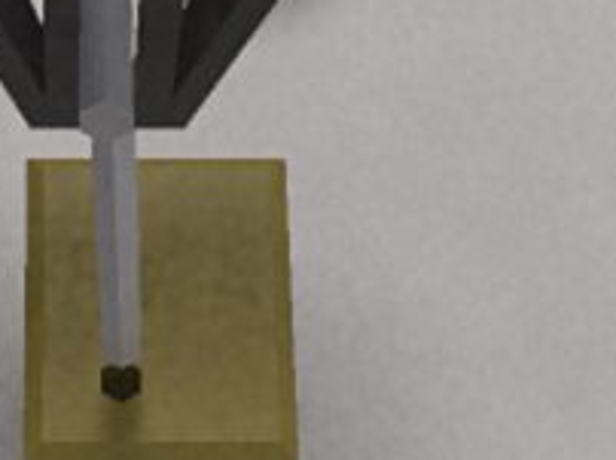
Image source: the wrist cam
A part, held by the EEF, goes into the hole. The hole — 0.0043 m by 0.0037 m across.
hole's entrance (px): (120, 380)
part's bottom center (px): (121, 351)
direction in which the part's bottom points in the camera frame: [0.04, 0.64, 0.77]
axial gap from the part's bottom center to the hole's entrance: 4.9 mm
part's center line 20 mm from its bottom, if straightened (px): (127, 271)
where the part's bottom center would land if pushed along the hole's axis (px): (120, 368)
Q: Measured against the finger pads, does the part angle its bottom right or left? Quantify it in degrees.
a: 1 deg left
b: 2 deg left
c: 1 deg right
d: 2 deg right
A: d
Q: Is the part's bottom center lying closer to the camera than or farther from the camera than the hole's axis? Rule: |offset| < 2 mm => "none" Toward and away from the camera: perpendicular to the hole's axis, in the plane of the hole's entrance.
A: none
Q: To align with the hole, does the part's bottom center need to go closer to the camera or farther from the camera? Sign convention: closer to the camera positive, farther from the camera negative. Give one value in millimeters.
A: 1.1
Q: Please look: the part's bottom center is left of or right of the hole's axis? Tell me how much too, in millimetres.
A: 0.1 mm left
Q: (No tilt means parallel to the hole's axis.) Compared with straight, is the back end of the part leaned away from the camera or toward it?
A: Away from the camera
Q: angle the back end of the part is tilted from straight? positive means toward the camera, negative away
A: -18°
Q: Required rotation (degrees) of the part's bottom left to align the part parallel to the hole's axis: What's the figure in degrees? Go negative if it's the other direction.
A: 4
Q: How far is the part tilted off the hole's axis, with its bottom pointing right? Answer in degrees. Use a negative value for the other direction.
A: 4
